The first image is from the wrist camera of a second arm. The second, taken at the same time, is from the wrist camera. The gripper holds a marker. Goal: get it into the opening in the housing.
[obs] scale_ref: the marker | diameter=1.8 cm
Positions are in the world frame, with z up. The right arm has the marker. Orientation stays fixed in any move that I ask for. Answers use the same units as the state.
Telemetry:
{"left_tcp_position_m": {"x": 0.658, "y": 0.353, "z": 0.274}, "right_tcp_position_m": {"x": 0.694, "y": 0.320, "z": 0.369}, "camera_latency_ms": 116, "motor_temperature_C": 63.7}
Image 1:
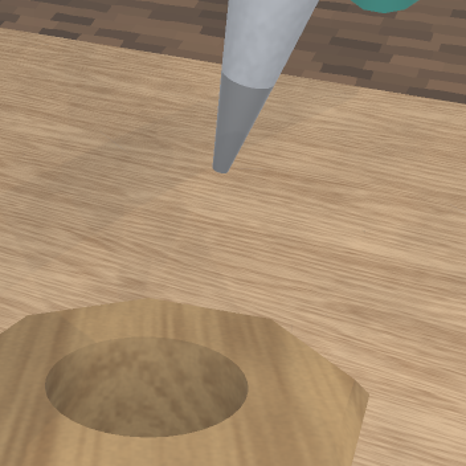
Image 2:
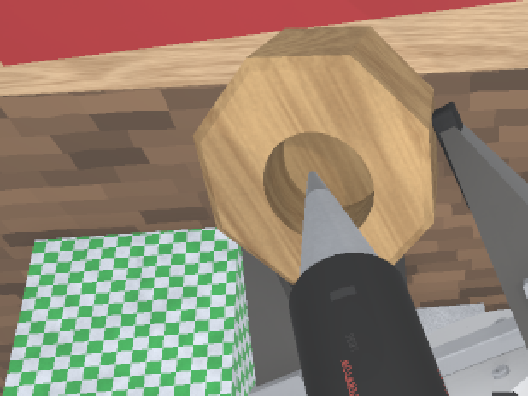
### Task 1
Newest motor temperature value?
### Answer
63.7 C
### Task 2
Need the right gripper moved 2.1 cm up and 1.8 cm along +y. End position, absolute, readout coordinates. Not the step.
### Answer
{"x": 0.694, "y": 0.338, "z": 0.390}
